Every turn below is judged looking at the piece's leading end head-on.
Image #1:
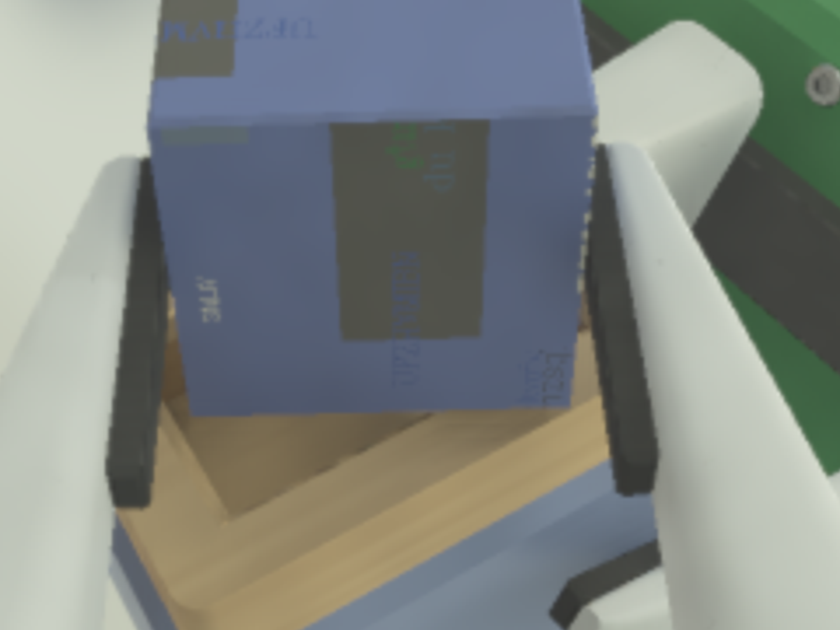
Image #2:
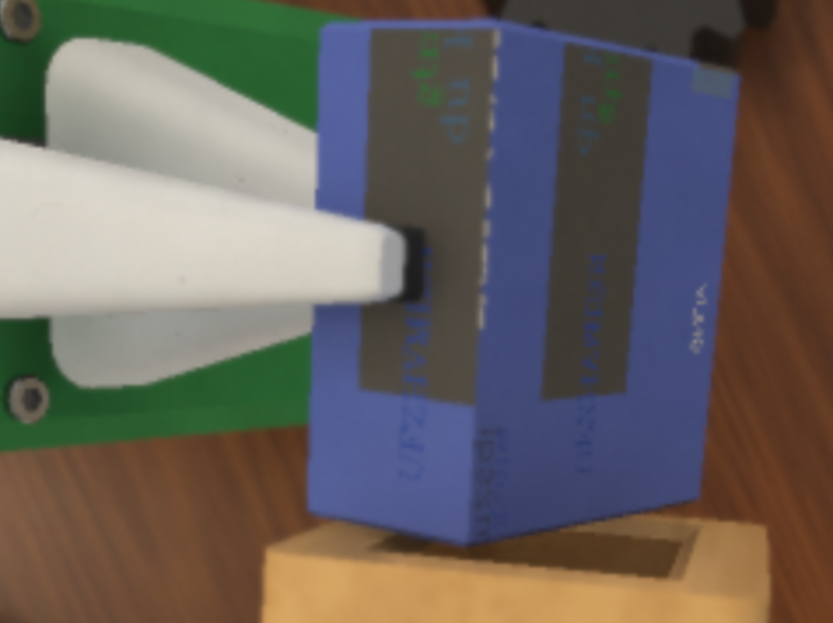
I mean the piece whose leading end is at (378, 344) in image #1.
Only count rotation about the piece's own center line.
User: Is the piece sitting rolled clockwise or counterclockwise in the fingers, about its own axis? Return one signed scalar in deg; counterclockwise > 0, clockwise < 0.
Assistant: 0
